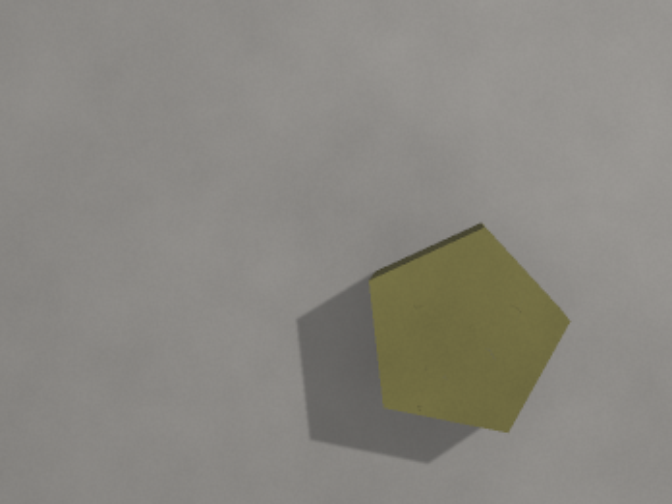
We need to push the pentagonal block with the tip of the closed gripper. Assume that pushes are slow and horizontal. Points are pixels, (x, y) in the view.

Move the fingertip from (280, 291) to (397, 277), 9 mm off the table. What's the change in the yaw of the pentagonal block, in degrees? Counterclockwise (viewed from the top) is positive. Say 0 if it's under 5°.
-17
